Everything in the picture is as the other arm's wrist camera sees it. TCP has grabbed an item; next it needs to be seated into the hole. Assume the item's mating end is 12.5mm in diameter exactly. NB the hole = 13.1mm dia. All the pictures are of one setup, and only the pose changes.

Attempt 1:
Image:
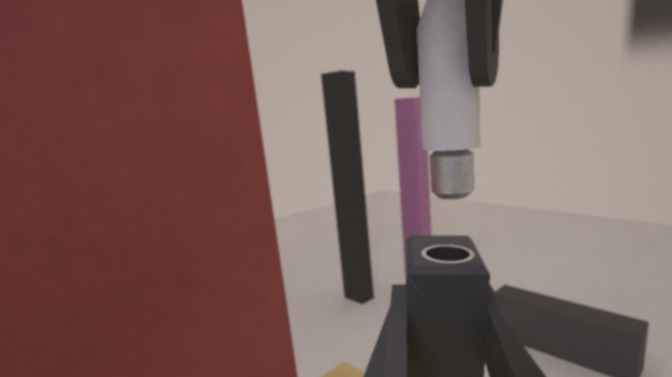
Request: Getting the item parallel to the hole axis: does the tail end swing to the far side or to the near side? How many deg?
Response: Near side, 1 degree
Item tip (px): (452, 196)
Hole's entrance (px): (447, 253)

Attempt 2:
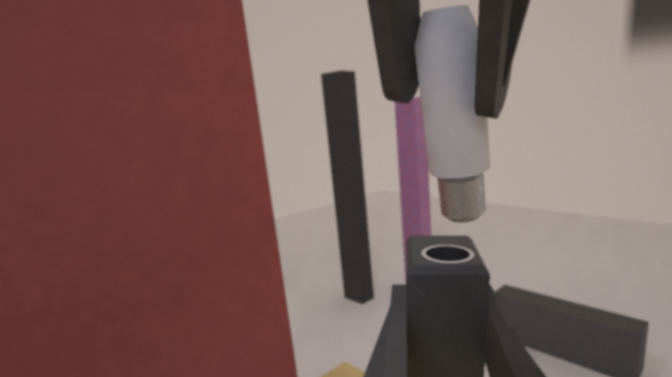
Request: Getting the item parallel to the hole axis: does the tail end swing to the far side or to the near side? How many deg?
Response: Far side, 9 degrees
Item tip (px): (463, 216)
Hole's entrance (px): (447, 253)

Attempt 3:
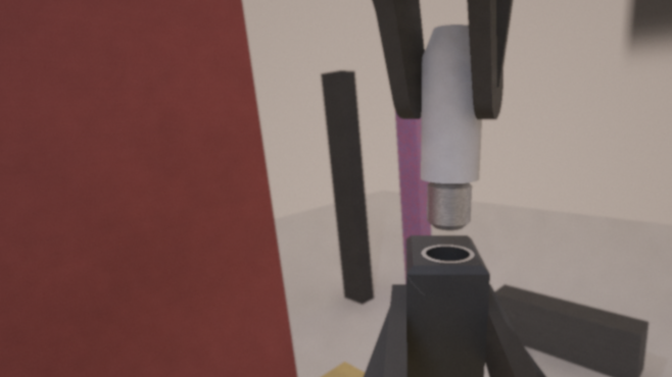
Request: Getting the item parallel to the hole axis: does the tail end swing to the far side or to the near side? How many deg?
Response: 0 degrees
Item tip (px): (448, 226)
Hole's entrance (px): (447, 253)

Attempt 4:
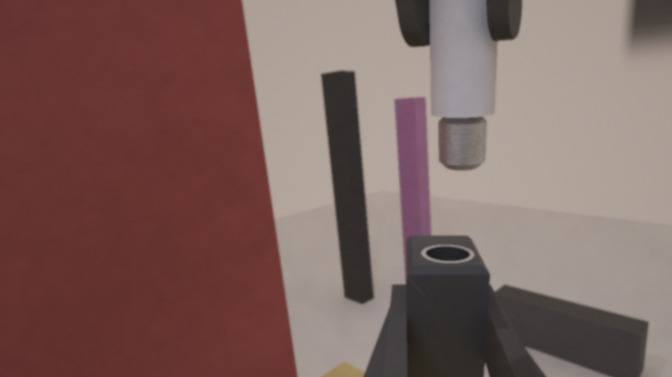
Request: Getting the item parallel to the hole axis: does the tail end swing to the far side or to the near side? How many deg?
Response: Far side, 6 degrees
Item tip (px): (461, 166)
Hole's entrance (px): (447, 253)

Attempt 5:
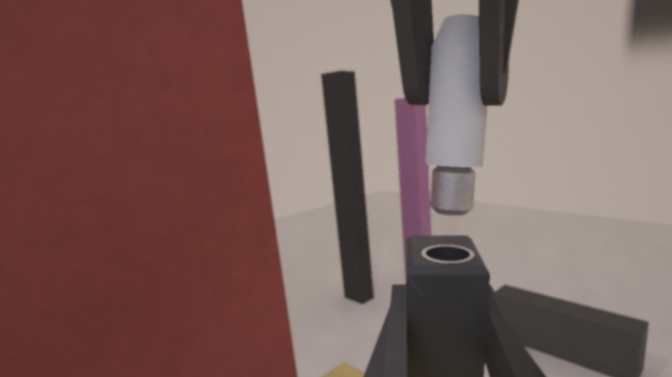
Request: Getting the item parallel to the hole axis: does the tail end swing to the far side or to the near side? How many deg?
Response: Near side, 4 degrees
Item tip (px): (450, 212)
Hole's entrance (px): (447, 253)

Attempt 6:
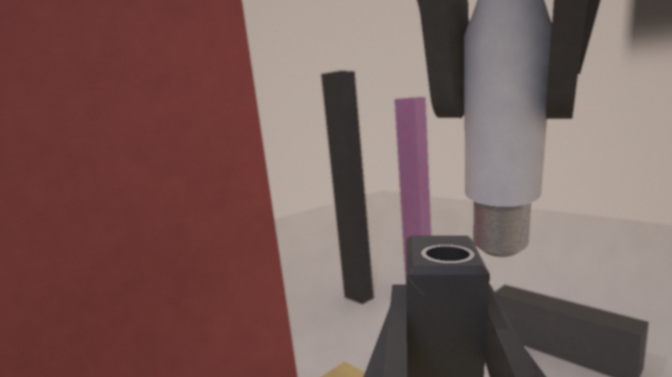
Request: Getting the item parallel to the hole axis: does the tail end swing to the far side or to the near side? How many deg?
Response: Far side, 10 degrees
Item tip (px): (500, 247)
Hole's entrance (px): (447, 253)

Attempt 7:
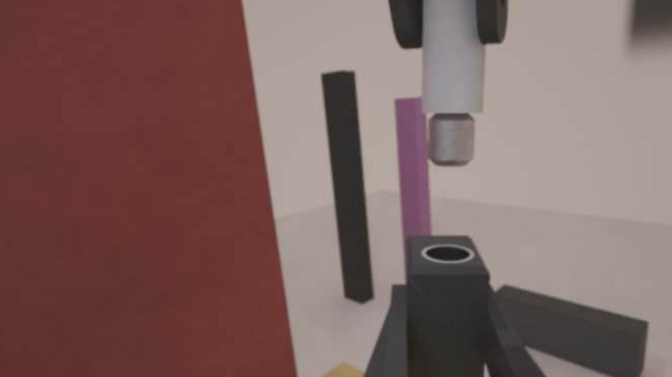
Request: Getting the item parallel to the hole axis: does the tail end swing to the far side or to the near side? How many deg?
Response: 0 degrees
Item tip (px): (450, 164)
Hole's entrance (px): (447, 253)
